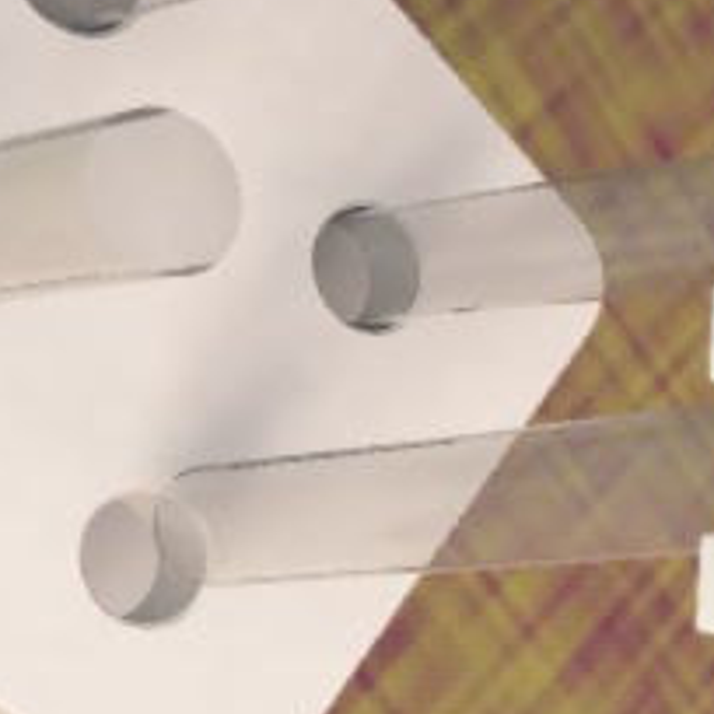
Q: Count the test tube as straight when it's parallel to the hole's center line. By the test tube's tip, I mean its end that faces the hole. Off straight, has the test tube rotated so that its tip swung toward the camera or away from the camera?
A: Toward the camera

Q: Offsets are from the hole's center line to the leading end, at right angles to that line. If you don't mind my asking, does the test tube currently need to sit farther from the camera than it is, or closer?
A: closer

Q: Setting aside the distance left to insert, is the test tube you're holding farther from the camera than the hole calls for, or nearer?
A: Farther

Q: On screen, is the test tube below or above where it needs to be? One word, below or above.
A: above

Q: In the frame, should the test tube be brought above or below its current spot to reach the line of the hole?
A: Below

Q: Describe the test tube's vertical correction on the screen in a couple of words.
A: Move it down

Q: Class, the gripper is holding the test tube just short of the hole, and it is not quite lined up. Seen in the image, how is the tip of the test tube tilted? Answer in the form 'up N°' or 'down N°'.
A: down 2.6°
